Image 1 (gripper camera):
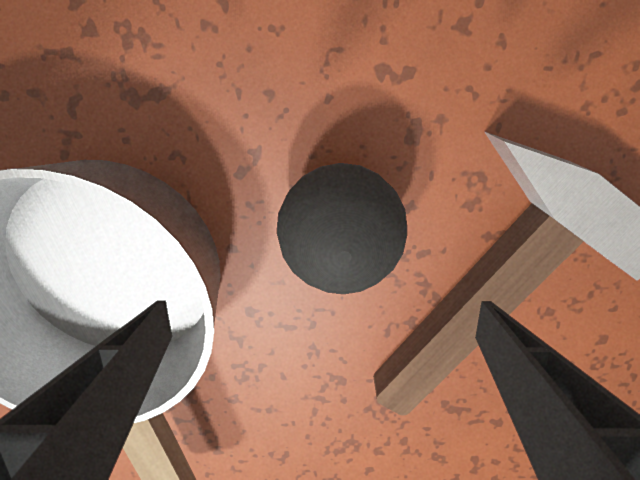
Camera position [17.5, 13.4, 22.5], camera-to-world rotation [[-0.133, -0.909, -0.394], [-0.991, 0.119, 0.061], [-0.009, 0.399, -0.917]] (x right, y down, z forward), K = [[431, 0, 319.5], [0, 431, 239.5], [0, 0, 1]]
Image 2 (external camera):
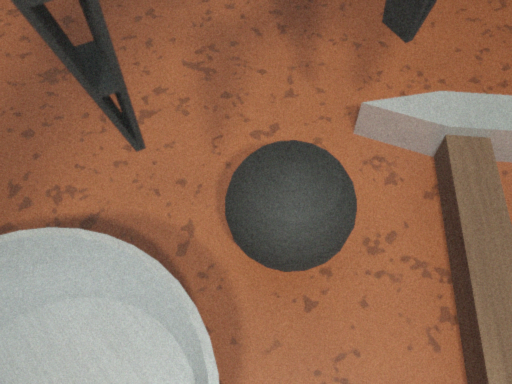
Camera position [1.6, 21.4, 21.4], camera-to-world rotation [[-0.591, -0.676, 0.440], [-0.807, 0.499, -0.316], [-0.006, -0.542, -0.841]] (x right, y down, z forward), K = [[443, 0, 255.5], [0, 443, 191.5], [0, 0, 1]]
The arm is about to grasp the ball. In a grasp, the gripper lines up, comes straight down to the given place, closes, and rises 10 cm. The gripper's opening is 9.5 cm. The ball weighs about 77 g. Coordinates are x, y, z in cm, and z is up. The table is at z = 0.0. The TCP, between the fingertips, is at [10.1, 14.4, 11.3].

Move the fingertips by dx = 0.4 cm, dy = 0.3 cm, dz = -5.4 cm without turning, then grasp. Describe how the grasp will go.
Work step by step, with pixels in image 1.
Open fingertips: [203, 238] and [429, 238]
Their height above the table: 5.9 cm
Way in: clear.
The fingers overlap it by 0.4 cm from their tips.
They meet a corner or a slope.
That's too steep for friction to hold.
Answer: It slips out as the fingers close.
